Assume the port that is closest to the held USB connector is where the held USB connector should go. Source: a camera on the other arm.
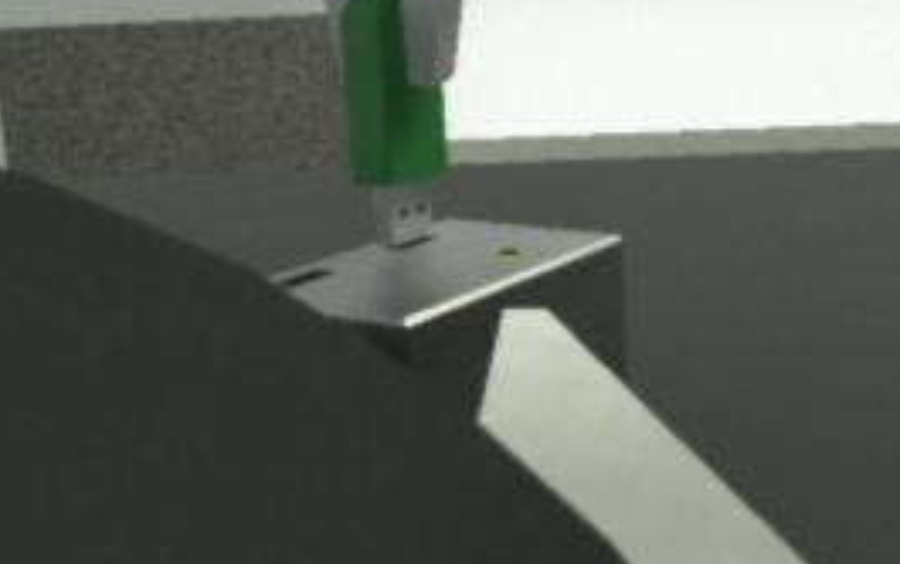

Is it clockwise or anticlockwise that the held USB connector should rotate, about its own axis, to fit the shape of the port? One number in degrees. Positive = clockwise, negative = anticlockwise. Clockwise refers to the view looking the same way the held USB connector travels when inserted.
0
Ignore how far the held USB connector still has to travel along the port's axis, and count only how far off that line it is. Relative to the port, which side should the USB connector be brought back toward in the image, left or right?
Right
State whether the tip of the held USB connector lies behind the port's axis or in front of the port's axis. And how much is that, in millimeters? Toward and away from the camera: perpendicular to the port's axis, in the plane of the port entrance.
Hard to tell from this view: somewhere between 12 mm in front and 1 mm behind. I'd look again from closer, or from another side.
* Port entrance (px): (411, 242)
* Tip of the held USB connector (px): (405, 238)
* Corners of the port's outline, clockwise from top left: (381, 248), (421, 234), (441, 237), (401, 250)
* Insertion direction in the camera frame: [0.05, 0.96, 0.27]
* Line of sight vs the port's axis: 78°
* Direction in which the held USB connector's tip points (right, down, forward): [0.04, 0.96, 0.28]
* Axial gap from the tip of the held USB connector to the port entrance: 2 mm
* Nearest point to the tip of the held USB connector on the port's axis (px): (411, 232)
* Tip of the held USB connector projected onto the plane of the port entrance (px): (406, 249)
